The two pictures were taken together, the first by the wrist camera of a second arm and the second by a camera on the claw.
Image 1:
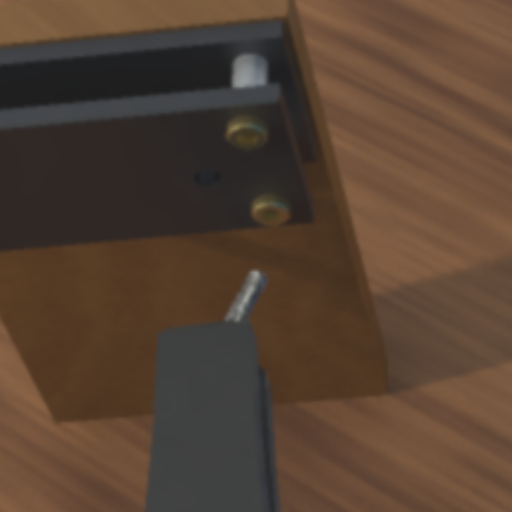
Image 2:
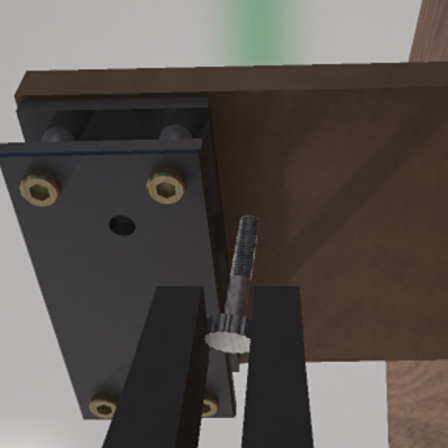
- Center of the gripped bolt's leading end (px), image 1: (258, 276)
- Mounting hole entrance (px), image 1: (208, 178)
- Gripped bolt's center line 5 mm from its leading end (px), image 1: (245, 301)
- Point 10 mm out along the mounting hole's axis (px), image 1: (204, 234)
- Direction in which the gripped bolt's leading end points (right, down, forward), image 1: [0.33, -0.65, 0.68]
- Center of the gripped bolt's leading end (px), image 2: (250, 220)
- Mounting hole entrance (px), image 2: (122, 225)
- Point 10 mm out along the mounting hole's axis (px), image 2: (111, 269)
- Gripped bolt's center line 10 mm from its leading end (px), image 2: (240, 280)
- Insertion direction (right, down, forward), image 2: [0.00, -0.68, 0.73]
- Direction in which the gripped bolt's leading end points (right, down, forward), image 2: [0.11, -0.88, 0.46]
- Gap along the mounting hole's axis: 3.9 mm
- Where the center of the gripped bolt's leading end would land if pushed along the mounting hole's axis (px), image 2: (251, 203)
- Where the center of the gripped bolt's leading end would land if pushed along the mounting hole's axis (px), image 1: (259, 255)
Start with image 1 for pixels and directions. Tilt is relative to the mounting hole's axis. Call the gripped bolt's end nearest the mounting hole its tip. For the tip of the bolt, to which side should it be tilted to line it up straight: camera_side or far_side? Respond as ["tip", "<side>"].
["tip", "camera_side"]
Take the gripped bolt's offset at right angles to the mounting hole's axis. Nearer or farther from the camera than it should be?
farther
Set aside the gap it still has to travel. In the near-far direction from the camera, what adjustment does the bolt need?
Move it nearer the camera.
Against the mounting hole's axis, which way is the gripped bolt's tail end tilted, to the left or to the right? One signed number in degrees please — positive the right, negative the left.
-21
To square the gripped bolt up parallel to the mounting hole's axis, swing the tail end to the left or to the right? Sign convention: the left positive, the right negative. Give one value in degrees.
-21
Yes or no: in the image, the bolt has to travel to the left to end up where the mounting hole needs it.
Yes
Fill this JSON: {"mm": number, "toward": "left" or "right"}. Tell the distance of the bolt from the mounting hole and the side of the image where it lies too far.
{"mm": 8.3, "toward": "right"}
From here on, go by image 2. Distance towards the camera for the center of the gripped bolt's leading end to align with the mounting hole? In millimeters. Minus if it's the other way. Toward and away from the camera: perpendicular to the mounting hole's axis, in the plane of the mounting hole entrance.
-8.6
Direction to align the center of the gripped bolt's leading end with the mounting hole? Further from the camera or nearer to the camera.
Further
